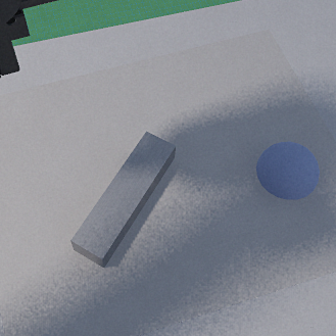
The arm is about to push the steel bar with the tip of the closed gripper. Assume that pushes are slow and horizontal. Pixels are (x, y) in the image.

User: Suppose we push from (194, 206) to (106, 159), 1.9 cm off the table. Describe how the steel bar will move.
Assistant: It slides, and turns counterclockwise by about 50° (seen from above).
